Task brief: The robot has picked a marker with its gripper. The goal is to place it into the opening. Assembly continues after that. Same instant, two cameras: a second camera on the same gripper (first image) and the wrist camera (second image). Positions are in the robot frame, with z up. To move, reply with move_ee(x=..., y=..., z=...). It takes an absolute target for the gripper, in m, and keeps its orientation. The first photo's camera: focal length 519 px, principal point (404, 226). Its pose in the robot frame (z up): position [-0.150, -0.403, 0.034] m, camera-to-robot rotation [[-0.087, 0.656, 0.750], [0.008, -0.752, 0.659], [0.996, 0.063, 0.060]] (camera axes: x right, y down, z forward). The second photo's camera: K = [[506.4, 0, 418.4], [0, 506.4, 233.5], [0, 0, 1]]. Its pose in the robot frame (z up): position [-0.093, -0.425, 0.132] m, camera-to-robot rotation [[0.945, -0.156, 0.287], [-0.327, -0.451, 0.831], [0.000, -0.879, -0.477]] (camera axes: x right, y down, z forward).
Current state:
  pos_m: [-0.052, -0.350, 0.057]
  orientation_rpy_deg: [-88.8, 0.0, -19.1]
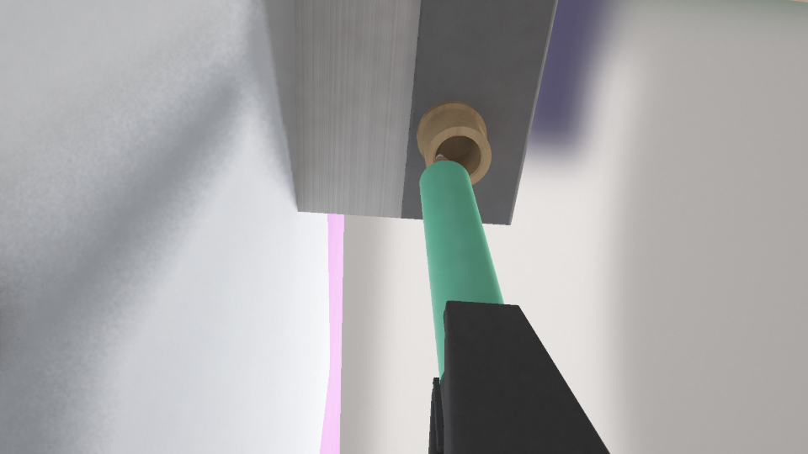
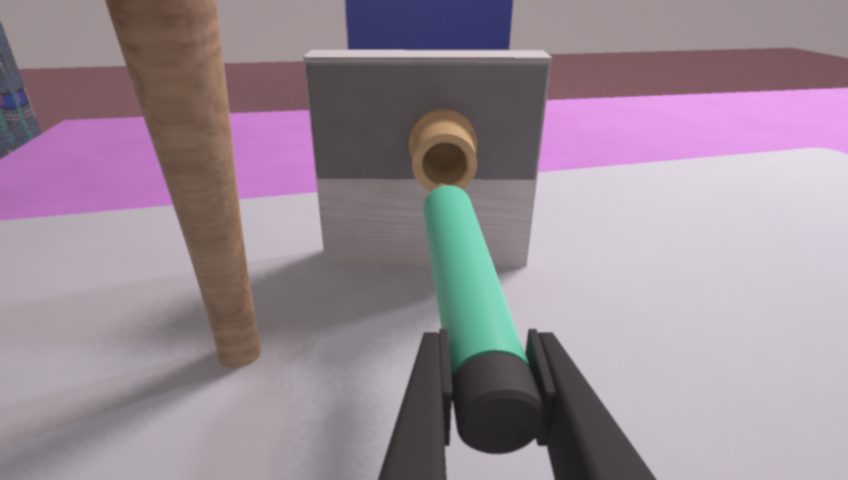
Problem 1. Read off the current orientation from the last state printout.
[-88.8, 0.0, -19.1]
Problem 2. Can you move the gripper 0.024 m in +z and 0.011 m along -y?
move_ee(x=-0.052, y=-0.361, z=0.081)
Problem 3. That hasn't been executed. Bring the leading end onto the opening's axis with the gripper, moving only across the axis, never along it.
move_ee(x=-0.051, y=-0.350, z=0.064)
